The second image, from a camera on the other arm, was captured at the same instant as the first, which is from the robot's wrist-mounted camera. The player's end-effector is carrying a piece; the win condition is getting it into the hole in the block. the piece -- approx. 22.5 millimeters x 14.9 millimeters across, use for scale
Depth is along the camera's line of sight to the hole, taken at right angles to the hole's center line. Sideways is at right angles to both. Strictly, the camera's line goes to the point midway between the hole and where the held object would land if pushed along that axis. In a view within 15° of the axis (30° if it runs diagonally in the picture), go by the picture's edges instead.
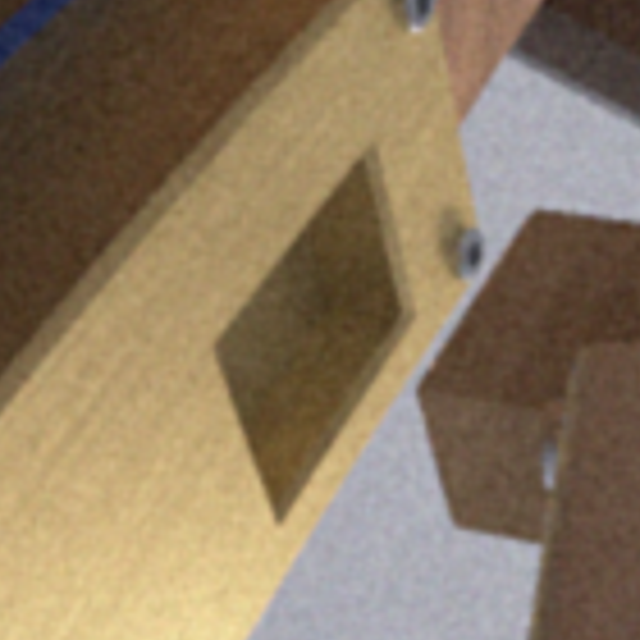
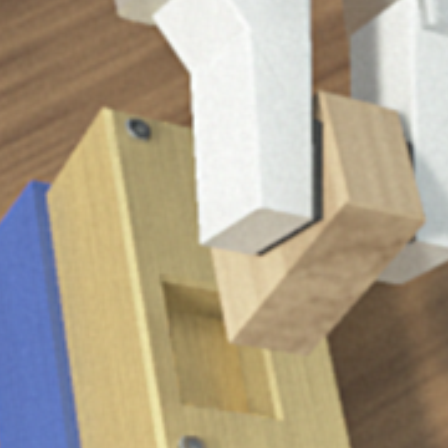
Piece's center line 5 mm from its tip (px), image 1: [543, 373]
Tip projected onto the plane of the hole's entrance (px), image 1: [329, 338]
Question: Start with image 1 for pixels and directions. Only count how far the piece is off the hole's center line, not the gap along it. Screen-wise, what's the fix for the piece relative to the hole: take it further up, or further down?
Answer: Take it further up on the screen.
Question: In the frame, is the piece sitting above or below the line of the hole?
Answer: Below
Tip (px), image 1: [487, 363]
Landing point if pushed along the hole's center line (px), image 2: [215, 346]
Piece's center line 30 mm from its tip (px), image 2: [345, 187]
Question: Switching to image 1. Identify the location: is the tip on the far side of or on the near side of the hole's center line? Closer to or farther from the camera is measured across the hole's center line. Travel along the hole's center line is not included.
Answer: Far side
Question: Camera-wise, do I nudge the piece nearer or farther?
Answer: nearer
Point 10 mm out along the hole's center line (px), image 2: [248, 313]
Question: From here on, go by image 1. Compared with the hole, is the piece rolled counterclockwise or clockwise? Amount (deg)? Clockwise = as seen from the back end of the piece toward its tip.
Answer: 0 degrees
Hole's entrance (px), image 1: [325, 329]
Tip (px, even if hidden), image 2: [255, 296]
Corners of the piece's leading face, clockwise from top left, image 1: [525, 217], [549, 342], [449, 515], [414, 388]
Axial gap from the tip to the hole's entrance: 14.9 mm
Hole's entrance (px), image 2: [221, 345]
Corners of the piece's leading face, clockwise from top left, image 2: [210, 239], [280, 253], [301, 354], [230, 342]
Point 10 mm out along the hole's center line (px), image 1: [430, 346]
